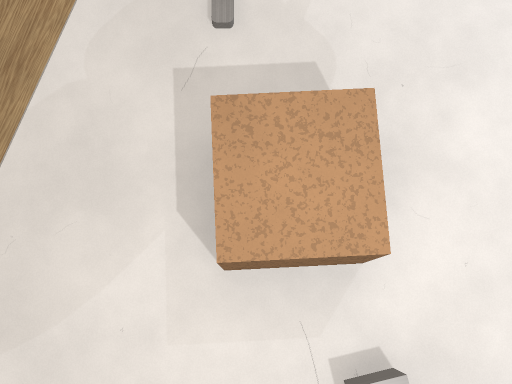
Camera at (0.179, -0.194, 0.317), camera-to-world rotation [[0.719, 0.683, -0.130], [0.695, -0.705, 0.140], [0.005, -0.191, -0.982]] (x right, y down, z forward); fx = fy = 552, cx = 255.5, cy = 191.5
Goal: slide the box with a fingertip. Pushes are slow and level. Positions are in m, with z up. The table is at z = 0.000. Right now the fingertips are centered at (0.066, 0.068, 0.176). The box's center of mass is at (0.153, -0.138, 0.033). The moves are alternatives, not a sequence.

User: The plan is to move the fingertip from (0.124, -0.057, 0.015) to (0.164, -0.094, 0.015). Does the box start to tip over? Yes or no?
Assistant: No

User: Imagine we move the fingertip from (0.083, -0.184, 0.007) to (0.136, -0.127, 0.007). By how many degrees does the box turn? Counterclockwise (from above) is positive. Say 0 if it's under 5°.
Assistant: -39
